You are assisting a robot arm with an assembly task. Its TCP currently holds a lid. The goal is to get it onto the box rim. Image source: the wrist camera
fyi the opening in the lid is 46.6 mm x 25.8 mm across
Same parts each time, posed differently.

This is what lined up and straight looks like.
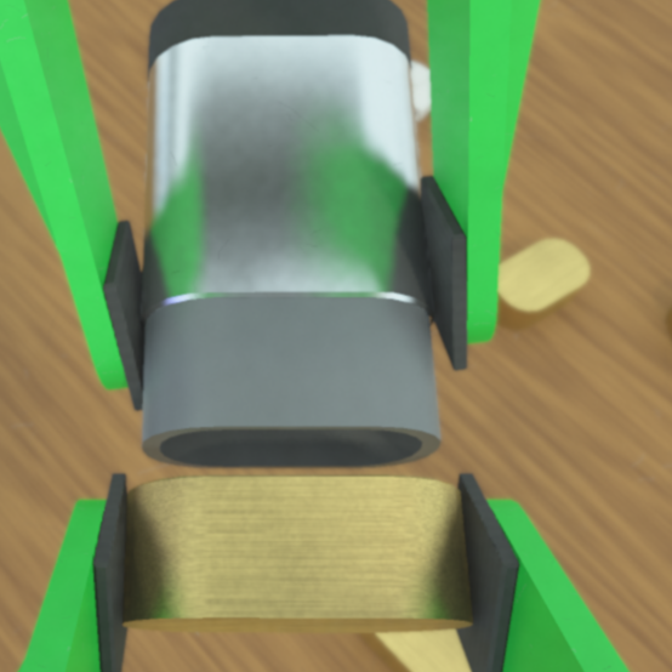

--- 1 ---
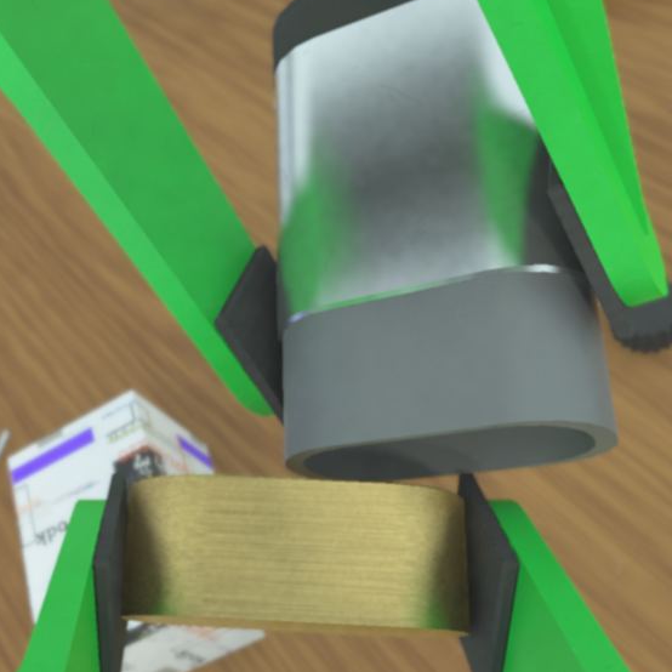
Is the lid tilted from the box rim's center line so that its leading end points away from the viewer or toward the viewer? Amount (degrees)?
0.7° toward

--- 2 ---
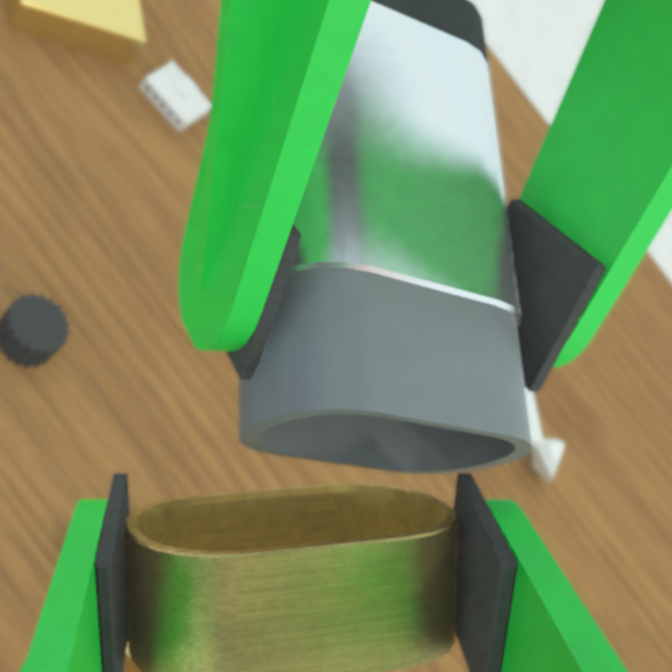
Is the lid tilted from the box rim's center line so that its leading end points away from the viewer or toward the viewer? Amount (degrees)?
28.0° toward
